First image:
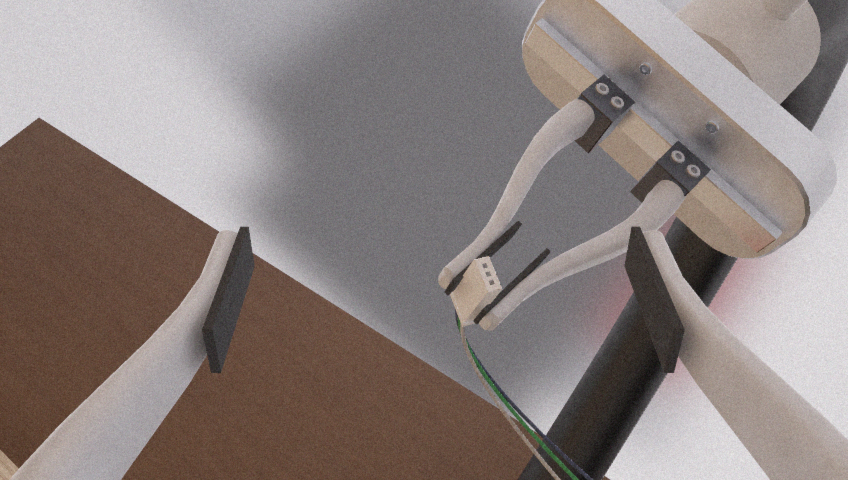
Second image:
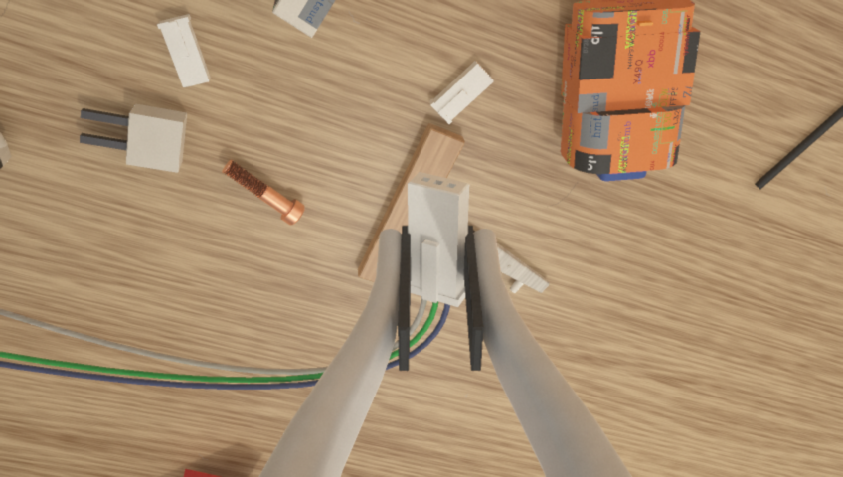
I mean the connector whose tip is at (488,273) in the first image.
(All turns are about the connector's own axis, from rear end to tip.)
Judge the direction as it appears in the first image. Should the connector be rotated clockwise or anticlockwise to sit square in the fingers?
Anticlockwise

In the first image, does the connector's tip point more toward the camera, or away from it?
Toward

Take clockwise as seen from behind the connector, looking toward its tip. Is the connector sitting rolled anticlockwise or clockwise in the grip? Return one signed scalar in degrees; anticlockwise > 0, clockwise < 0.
26
